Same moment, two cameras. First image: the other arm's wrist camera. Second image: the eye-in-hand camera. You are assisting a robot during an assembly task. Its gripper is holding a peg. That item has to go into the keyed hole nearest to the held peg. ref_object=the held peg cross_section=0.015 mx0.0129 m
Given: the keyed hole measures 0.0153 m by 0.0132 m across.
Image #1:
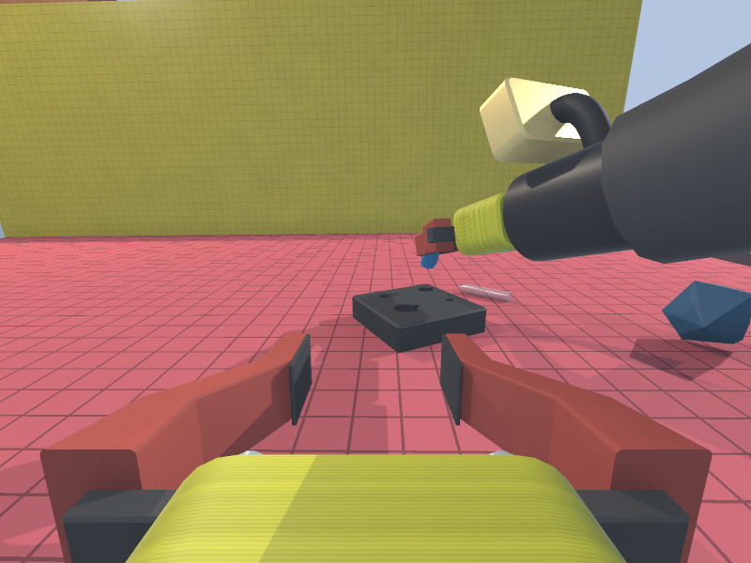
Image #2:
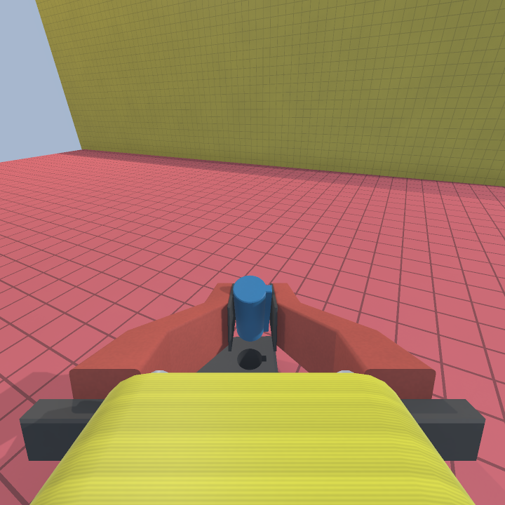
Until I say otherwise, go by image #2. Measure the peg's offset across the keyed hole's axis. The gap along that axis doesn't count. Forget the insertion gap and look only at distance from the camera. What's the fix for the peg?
Move it away from the camera.
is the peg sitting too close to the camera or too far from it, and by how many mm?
too close to the camera, 1.2 mm
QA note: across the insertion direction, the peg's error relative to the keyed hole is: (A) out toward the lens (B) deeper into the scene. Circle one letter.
A
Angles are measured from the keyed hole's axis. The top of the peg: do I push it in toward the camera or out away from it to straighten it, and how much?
Out away from the camera, 18.1 degrees
